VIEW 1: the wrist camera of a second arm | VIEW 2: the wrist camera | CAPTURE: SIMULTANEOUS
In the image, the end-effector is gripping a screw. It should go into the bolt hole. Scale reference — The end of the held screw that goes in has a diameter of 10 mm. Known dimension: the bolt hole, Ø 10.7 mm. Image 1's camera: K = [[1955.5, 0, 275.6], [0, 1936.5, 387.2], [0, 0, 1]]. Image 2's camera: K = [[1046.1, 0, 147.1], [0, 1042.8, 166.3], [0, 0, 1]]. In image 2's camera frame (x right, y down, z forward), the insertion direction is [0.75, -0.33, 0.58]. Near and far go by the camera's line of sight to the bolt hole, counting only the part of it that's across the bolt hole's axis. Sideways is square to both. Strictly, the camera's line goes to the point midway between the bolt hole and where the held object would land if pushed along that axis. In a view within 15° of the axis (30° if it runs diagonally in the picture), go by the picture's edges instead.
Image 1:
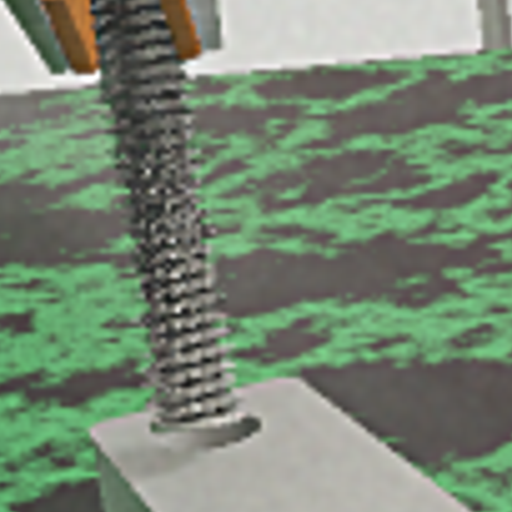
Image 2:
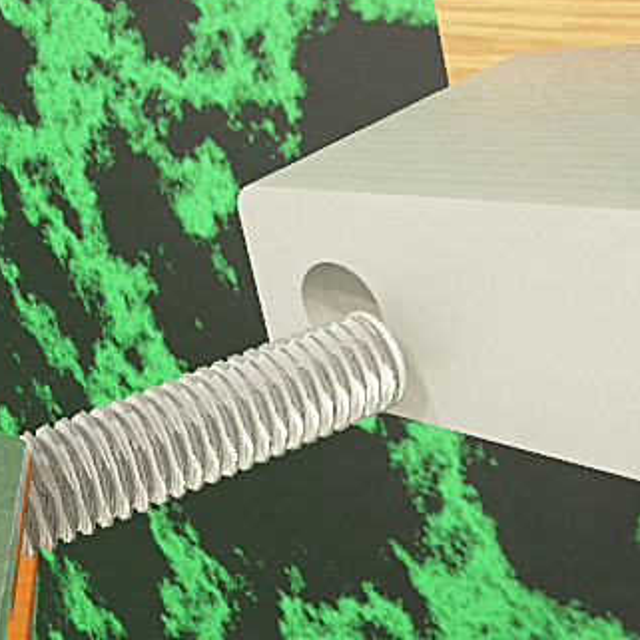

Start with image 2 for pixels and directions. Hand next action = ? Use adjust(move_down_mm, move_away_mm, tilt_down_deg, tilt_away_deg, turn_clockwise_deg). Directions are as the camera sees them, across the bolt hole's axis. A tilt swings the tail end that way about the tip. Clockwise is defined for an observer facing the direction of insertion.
adjust(-5.7, 3.8, 11, -9, 0)
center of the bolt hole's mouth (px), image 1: (210, 431)
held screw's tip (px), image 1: (197, 426)
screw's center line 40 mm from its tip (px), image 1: (136, 30)
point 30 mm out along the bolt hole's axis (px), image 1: (161, 153)
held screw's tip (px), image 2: (376, 358)
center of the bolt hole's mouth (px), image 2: (341, 310)
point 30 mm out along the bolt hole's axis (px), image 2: (117, 453)
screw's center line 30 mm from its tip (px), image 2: (94, 468)
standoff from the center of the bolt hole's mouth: 3.2 mm
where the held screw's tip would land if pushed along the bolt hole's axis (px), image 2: (396, 344)
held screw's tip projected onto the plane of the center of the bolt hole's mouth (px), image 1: (202, 455)
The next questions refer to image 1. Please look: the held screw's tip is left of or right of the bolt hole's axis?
left
